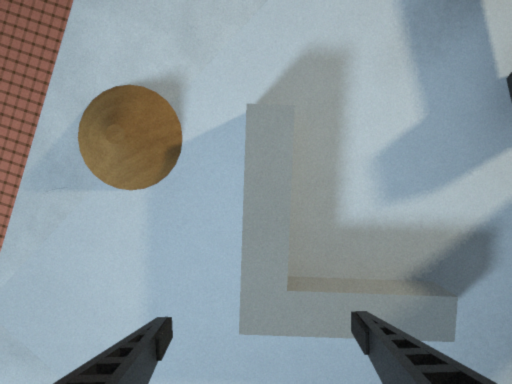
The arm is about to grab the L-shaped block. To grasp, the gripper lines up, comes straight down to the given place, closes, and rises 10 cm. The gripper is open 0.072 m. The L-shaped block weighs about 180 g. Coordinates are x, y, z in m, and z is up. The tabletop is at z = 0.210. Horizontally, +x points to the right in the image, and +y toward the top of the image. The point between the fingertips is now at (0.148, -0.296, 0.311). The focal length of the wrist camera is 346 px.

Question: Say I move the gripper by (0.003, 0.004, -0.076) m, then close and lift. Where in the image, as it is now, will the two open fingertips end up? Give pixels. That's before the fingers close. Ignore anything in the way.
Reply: (207, 264) and (322, 261)

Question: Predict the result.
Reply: It's held firmly, and lifts cleanly.
